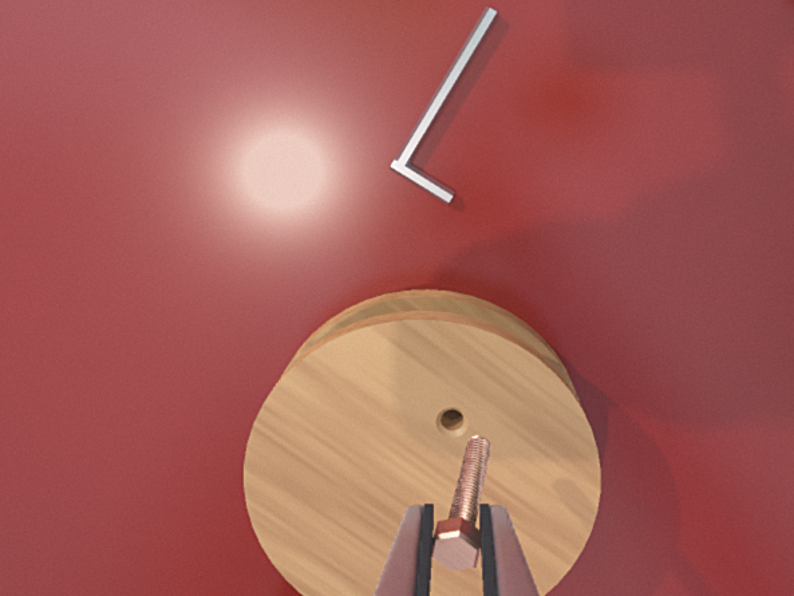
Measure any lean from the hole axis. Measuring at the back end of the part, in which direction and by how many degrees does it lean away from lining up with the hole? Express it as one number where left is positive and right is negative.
+10°

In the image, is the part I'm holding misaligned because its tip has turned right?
Yes

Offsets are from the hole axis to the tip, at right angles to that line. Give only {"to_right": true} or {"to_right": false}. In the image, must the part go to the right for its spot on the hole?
{"to_right": false}

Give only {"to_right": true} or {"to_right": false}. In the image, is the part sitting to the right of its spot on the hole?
{"to_right": true}

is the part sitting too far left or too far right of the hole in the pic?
too far right

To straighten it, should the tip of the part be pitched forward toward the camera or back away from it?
The tip should be pitched back away from the camera.

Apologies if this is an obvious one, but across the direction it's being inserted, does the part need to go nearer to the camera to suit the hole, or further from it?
further

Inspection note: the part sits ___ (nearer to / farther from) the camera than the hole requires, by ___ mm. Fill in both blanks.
Nearer to, 3.9 mm
